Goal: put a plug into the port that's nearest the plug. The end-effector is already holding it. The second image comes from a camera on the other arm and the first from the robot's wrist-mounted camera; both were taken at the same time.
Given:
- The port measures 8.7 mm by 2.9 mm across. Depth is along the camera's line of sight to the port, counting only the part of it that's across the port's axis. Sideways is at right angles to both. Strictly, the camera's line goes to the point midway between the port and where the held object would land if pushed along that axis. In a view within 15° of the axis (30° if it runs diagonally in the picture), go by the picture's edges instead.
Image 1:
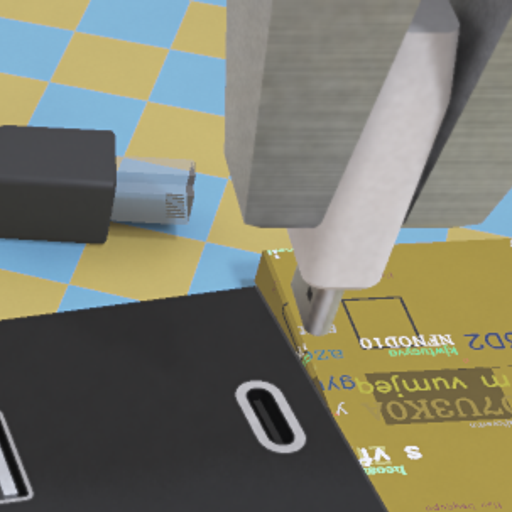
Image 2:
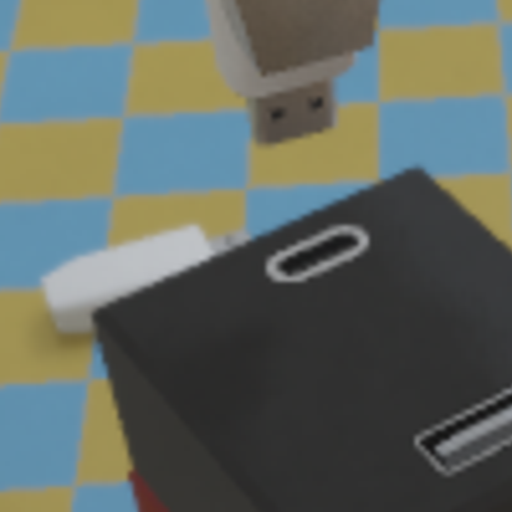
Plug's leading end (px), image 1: (309, 308)
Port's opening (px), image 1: (270, 416)
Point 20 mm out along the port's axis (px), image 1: (318, 260)
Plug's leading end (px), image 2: (296, 132)
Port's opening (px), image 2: (317, 254)
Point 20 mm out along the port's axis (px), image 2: (291, 82)
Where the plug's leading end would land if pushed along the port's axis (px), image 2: (314, 250)
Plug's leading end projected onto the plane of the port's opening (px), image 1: (275, 415)
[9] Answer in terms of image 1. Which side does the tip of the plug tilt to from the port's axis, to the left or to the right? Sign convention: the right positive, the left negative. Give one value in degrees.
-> -1
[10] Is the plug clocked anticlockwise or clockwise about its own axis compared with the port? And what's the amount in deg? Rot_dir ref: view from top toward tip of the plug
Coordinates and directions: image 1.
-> Clockwise, 10°
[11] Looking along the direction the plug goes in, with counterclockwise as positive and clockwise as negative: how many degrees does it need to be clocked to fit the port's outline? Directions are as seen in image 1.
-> 10°
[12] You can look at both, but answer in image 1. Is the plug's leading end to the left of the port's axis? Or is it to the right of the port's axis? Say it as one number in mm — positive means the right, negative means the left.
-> 0.5
